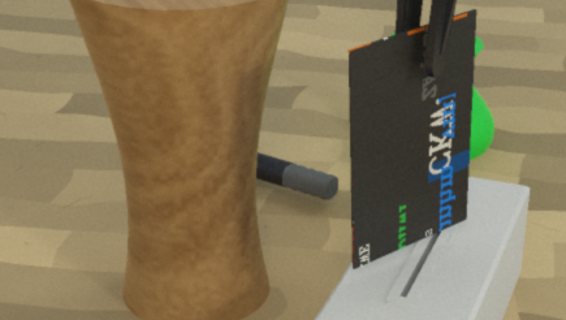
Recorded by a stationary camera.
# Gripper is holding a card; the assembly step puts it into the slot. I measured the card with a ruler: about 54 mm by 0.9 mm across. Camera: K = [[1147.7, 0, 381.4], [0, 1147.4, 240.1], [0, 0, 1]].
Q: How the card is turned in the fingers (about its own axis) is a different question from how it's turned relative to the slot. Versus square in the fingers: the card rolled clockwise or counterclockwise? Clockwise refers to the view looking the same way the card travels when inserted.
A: Clockwise
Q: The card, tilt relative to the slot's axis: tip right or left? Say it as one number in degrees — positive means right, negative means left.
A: 1.8
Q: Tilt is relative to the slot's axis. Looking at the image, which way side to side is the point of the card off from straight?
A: Right
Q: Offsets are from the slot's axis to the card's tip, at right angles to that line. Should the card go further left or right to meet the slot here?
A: right
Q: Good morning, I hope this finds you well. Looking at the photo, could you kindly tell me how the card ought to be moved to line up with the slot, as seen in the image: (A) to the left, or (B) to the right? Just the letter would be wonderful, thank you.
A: B
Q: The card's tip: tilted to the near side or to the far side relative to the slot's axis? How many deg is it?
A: 4.1 degrees to the far side
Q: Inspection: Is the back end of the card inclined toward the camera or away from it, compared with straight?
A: The back end is inclined 4.1° toward the camera.
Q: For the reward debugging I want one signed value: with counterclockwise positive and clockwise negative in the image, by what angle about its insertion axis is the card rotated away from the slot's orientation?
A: -35.2°
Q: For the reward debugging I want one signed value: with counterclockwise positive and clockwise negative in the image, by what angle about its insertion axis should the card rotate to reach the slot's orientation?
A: 35.2°
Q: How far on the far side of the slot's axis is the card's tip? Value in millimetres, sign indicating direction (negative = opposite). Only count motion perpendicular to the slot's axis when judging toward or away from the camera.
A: 1
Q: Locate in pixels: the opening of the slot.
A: [423, 258]
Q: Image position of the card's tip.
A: [411, 243]
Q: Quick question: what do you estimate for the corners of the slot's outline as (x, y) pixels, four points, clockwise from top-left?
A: [438, 224], [444, 225], [406, 297], [399, 296]
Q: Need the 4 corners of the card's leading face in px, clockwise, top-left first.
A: [355, 267], [462, 220], [463, 221], [356, 268]
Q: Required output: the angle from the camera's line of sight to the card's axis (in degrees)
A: 55.8
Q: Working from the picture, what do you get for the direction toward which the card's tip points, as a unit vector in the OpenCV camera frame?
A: [0.00, 0.83, 0.56]
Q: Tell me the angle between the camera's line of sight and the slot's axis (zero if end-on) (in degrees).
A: 59.2
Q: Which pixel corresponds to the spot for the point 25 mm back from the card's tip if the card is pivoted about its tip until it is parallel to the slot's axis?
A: [414, 183]
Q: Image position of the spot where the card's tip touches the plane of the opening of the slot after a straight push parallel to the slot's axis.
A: [410, 256]
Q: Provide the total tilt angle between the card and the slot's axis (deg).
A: 4.5
